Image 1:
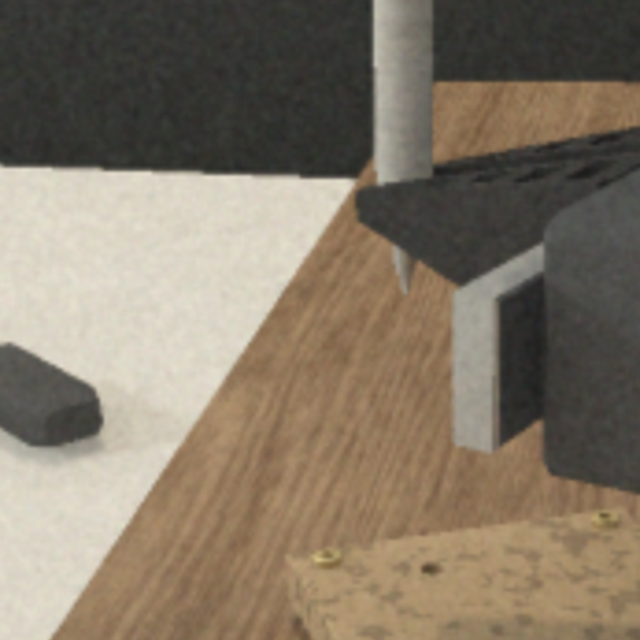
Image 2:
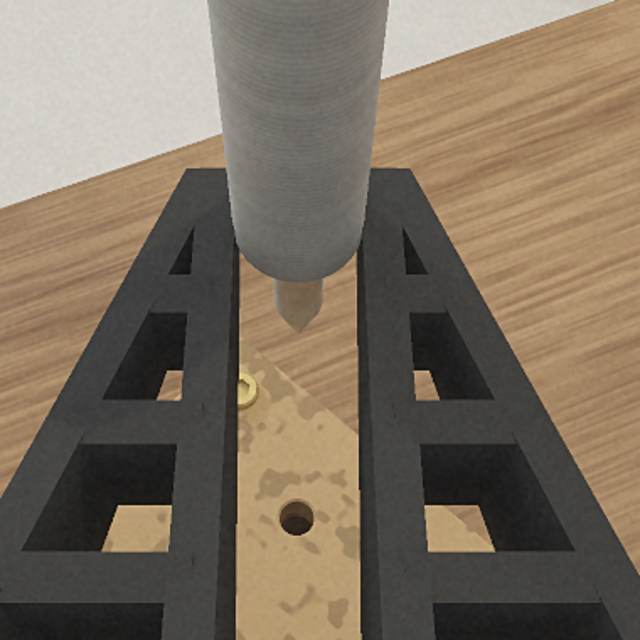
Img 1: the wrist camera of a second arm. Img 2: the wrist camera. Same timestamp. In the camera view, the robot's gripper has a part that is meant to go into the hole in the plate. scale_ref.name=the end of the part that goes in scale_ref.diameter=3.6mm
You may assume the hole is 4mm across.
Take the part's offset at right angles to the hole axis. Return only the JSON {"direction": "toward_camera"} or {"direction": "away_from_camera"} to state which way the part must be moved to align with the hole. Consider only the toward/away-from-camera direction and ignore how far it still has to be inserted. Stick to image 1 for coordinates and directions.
{"direction": "toward_camera"}
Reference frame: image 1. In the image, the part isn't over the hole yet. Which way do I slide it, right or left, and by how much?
Right, 4 mm
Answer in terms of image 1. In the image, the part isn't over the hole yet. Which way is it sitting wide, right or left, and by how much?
Left, 4 mm
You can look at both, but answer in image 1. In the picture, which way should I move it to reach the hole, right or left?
right
